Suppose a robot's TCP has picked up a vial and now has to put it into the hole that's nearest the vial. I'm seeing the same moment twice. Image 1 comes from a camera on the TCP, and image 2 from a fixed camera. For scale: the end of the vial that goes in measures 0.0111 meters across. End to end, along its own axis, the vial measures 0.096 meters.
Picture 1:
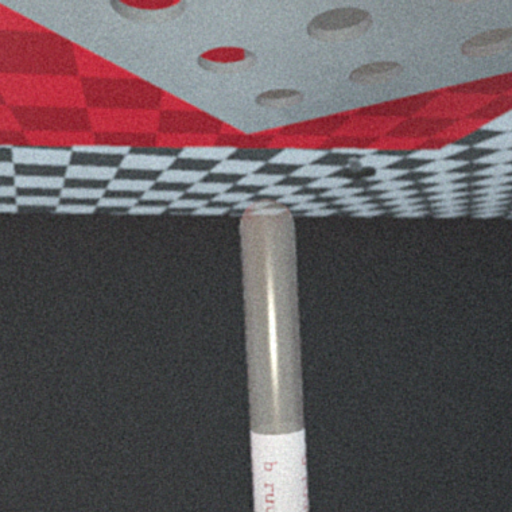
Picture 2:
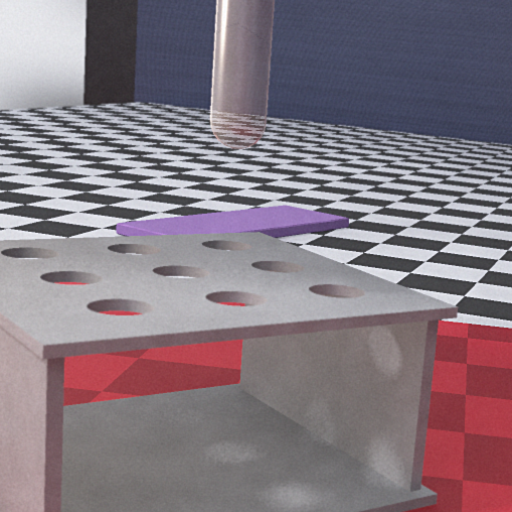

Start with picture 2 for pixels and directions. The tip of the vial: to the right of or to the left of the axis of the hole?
left

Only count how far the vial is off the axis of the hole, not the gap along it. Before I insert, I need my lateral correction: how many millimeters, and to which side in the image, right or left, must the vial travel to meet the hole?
2 mm, right
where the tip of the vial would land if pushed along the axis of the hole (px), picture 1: (255, 55)
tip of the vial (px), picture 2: (236, 148)
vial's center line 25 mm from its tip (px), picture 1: (272, 321)
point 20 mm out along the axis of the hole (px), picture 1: (234, 157)
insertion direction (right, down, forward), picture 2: [-0.10, 0.97, 0.23]
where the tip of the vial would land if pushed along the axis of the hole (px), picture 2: (228, 291)
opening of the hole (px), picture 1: (227, 61)
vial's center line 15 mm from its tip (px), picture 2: (241, 72)
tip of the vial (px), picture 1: (265, 200)

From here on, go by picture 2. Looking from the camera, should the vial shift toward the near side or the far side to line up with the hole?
Near side

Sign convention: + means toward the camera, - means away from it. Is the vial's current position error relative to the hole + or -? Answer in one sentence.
The error is -.
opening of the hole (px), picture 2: (236, 298)
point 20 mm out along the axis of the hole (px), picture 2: (242, 200)
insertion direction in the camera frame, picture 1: [-0.07, -1.00, -0.03]

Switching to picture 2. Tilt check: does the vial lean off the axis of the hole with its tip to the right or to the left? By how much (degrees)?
0.1 degrees left

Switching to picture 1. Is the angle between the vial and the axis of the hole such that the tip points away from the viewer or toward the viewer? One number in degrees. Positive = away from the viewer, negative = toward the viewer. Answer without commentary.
-0.1
